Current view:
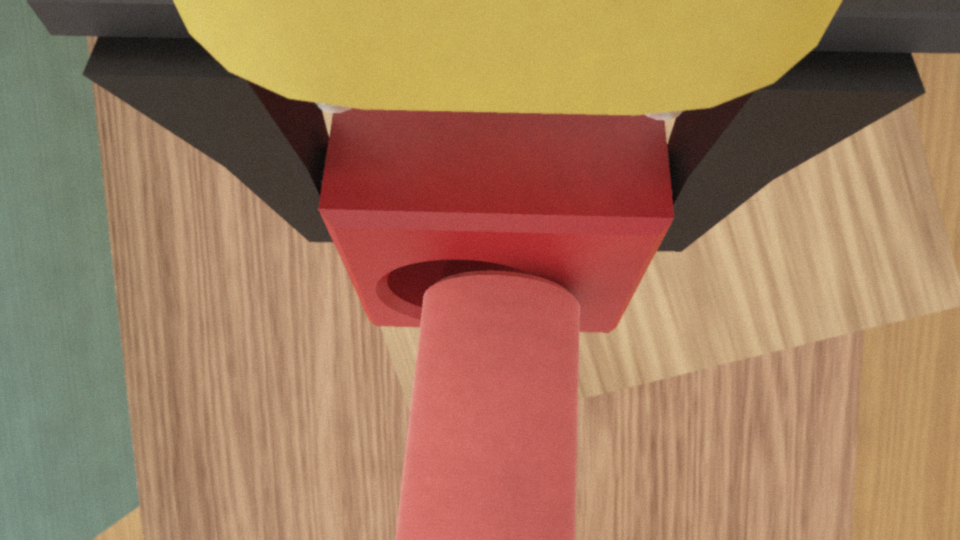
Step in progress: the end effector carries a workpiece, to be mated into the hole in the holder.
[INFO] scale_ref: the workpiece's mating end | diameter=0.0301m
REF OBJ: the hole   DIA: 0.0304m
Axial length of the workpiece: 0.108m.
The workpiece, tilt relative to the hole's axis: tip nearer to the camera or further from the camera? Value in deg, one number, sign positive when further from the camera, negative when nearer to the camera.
-1
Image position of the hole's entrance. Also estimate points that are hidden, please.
[463, 296]
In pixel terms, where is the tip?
[501, 298]
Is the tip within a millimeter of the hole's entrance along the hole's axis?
yes
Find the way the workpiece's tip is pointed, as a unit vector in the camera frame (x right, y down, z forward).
[0.08, -0.92, 0.39]
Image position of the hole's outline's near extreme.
[462, 264]
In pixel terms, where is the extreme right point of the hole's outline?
[539, 299]
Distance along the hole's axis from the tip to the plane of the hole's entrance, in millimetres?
1.0 mm
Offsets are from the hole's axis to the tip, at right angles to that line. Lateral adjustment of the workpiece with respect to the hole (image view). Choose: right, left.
Left
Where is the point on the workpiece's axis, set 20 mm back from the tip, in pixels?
[494, 400]
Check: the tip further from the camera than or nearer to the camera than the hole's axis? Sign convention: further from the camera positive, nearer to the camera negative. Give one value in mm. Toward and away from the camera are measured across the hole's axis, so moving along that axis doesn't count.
-2.0
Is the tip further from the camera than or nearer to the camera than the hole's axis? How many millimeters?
2.0 mm nearer
